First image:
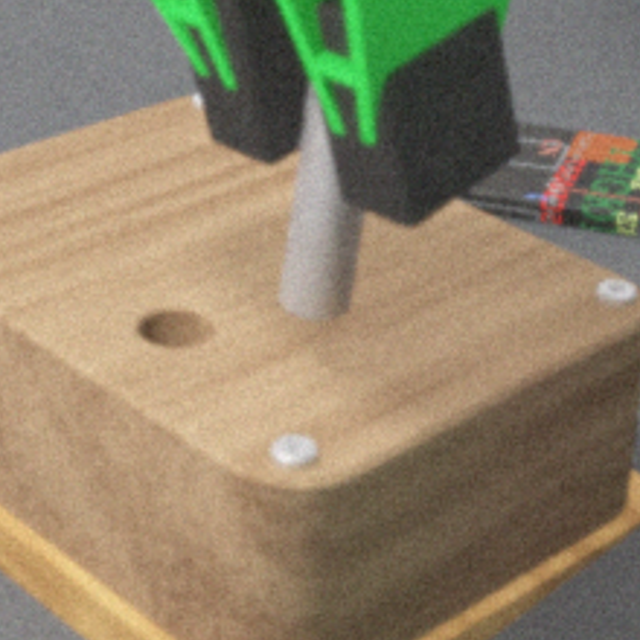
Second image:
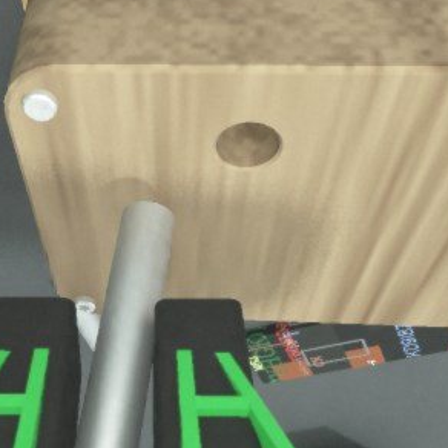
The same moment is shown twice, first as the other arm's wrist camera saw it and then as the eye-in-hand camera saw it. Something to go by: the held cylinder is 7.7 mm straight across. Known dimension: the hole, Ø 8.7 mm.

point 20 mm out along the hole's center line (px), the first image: (178, 163)
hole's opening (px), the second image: (247, 148)
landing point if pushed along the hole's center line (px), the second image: (151, 184)
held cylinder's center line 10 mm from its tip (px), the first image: (326, 223)
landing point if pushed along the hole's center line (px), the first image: (312, 350)

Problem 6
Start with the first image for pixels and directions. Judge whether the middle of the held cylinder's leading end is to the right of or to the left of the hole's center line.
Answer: right

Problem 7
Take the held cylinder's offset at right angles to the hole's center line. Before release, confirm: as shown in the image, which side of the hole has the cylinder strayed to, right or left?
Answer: Right
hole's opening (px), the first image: (177, 326)
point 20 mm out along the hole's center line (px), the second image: (250, 269)
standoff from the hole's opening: 5.8 mm
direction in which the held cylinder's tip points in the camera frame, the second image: [0.16, -0.88, 0.46]
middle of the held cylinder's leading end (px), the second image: (148, 215)
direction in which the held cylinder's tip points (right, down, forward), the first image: [-0.12, 0.87, 0.47]
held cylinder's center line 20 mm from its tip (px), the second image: (126, 339)

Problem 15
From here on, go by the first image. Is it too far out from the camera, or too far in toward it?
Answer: Too far in toward the camera, 4.6 mm.

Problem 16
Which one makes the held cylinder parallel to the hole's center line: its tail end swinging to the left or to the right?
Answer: left
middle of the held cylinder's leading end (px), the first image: (314, 303)
